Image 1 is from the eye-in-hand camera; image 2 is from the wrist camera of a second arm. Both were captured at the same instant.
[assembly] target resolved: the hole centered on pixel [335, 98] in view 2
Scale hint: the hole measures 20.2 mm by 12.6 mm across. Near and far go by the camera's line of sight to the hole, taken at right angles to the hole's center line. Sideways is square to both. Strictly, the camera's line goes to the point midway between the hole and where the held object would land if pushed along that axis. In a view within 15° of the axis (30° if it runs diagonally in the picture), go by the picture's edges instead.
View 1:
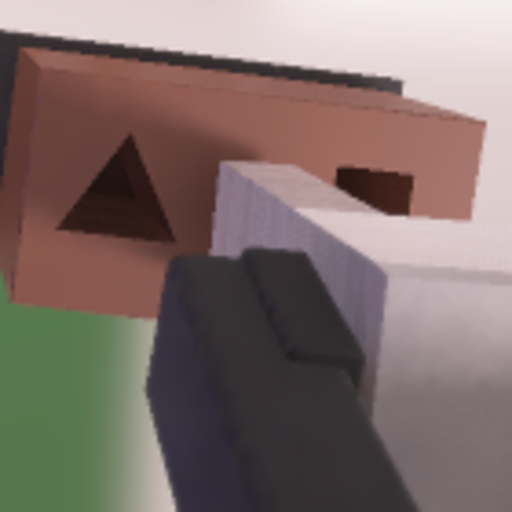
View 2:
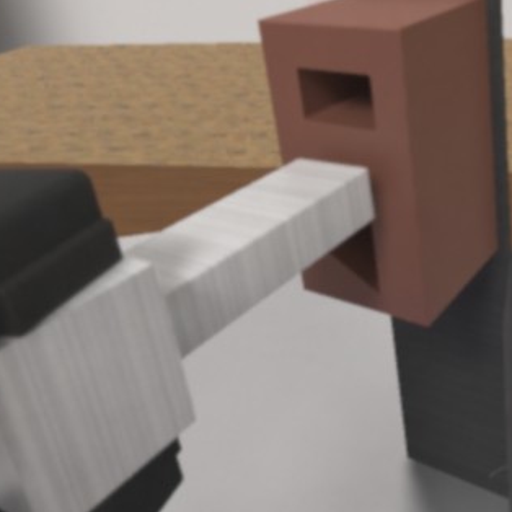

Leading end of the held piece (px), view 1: x=252, y=225
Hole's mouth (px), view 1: x=366, y=231
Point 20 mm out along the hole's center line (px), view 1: x=421, y=266
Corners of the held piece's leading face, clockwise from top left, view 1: x=220, y=159, x=297, y=166, x=284, y=290, x=207, y=284
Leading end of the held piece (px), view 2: x=335, y=188
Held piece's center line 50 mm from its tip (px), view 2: x=138, y=311
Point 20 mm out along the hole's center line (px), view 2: x=270, y=129
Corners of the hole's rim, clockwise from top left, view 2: x=296, y=67, x=370, y=75, x=376, y=130, x=304, y=120
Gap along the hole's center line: 4.5 mm
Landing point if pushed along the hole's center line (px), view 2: x=347, y=180
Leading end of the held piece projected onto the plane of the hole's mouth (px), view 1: x=244, y=218

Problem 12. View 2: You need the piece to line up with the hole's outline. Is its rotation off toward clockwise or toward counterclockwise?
It's off toward counterclockwise.

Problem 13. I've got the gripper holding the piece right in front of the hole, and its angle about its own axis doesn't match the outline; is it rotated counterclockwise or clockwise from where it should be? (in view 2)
It's rotated 2° counterclockwise from where it should be.

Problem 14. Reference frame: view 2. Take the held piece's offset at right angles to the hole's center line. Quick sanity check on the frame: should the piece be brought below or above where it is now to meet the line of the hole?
Above

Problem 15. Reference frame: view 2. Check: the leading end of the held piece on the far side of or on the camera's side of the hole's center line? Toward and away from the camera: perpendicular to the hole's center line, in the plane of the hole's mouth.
Far side

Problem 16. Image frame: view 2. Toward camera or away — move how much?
9.6 mm toward the camera.

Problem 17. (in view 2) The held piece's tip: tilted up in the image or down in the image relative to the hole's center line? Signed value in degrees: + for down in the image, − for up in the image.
1

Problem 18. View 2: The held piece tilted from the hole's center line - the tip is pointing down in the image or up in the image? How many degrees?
Down, 1°

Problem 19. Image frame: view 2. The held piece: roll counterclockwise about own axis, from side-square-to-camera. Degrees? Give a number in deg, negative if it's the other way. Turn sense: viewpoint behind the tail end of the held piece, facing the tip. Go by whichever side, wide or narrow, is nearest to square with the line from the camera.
-31

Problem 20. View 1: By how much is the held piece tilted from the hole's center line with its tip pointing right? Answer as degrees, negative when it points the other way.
-1
